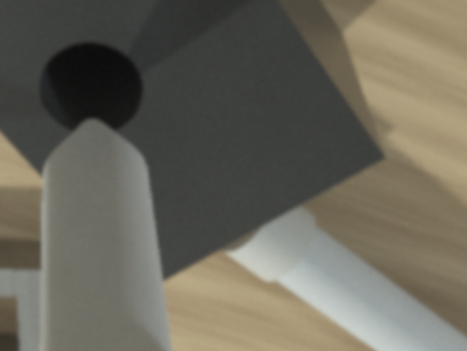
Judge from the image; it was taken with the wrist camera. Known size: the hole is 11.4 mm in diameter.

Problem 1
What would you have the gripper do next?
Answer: Tilt the held object's tail end 5° left, pivoting on its tip. Move the held object 0.6 mm left and 2.8 mm closer to the camera. Then guide it straight in.

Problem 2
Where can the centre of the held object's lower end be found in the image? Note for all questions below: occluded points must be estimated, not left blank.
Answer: (92, 129)

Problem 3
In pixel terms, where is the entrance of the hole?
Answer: (91, 89)

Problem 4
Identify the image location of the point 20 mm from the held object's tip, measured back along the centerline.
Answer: (99, 242)

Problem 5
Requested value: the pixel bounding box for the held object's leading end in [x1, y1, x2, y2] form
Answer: [80, 119, 104, 140]

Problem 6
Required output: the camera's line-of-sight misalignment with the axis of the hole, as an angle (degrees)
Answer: 28

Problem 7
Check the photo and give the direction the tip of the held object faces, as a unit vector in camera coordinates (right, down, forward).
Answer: [-0.09, -0.56, 0.82]

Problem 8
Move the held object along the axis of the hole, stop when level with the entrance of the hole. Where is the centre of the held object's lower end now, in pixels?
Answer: (94, 113)

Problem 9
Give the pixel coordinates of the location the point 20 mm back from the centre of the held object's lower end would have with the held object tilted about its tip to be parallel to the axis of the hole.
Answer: (79, 239)
